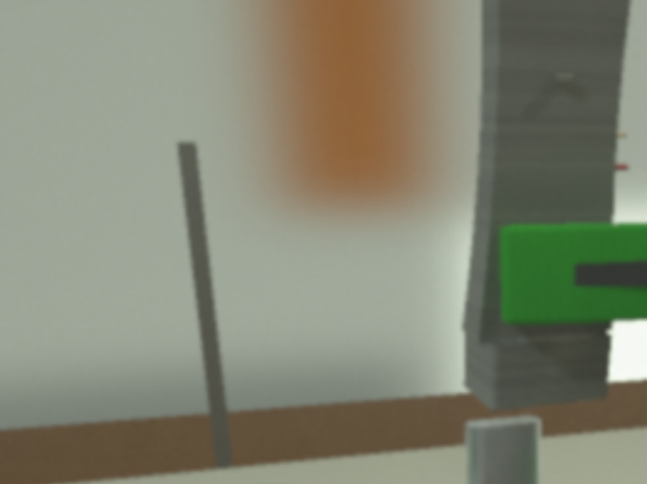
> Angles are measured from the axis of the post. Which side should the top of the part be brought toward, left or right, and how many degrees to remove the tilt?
Left, 3°
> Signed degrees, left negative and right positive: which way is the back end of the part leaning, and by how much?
+3°
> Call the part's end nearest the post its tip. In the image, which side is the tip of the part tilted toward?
Left
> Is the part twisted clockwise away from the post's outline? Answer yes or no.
No
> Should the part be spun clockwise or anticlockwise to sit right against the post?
clockwise
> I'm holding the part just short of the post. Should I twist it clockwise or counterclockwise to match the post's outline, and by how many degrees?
Clockwise, 4 degrees.
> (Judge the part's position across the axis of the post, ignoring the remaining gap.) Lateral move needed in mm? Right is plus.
-5 mm
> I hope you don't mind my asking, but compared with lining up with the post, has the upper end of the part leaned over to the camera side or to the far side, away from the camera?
Camera side
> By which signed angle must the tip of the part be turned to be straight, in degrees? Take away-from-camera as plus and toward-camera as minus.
-8°
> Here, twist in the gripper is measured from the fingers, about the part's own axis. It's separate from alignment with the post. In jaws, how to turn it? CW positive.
+18°
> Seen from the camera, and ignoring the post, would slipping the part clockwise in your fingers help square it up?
Yes
